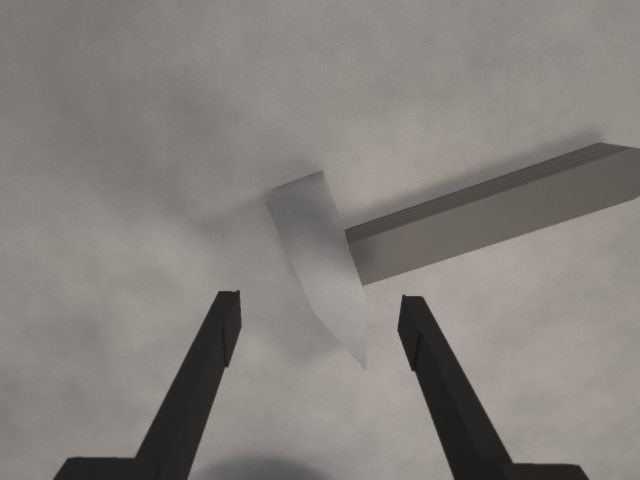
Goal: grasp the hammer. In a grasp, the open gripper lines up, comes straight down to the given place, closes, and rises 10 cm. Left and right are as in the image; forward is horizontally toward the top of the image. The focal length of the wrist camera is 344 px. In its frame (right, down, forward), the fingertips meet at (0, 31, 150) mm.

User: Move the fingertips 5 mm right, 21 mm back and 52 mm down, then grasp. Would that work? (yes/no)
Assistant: yes
